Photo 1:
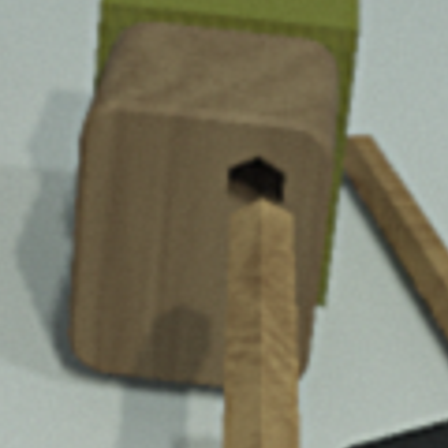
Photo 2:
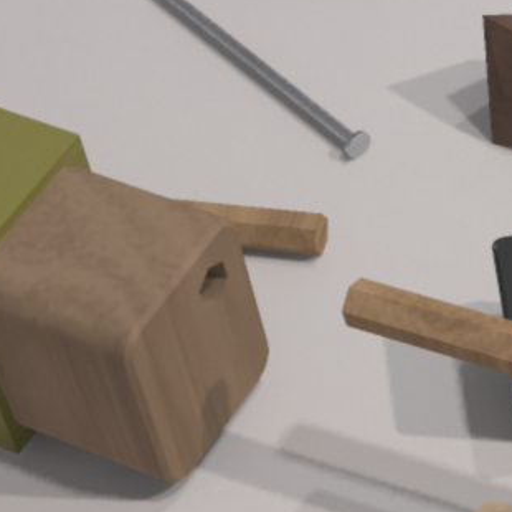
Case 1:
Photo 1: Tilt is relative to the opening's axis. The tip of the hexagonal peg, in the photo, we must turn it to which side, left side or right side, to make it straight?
right
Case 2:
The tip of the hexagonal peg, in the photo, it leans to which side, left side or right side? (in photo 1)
left
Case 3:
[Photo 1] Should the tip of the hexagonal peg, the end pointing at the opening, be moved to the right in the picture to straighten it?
Yes
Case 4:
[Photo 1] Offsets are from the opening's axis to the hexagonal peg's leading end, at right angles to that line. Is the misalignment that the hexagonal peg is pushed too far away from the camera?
No
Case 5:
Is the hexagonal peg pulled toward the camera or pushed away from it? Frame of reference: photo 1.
pulled
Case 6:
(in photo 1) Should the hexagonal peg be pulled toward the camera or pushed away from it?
pushed
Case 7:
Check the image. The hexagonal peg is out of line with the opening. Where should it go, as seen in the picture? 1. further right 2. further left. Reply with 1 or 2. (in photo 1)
2
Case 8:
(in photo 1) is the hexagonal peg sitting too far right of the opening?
yes
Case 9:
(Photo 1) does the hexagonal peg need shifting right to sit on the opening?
no
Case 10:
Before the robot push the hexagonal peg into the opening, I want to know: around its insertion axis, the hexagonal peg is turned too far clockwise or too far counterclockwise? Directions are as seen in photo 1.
Too far counterclockwise
